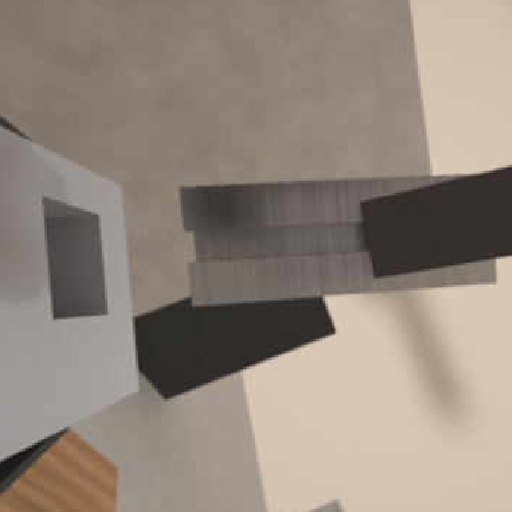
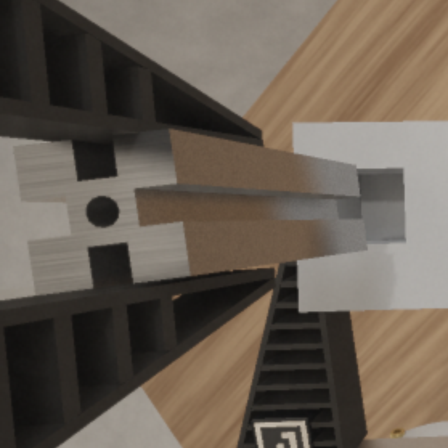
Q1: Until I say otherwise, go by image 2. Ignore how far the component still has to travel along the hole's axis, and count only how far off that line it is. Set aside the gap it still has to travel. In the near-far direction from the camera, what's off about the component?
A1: It's too far from the camera.
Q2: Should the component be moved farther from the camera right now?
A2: No
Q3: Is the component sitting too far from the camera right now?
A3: Yes
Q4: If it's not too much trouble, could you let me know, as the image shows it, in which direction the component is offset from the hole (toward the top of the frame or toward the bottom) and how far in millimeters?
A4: Toward the bottom of the frame, 1.8 mm
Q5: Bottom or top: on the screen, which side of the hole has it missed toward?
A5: bottom
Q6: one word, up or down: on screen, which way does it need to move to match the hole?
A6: up
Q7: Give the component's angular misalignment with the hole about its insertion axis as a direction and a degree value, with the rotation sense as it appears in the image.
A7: anticlockwise 6 deg
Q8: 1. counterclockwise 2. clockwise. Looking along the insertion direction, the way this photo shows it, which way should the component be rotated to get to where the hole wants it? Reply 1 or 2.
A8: 2
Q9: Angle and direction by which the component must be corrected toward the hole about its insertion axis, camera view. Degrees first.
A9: 6° clockwise
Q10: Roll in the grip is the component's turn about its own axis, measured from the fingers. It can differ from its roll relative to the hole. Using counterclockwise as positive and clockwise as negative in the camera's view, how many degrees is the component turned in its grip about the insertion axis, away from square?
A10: +3°
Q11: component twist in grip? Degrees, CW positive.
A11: -3°
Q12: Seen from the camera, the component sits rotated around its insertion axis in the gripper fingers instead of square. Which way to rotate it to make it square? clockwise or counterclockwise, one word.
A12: clockwise
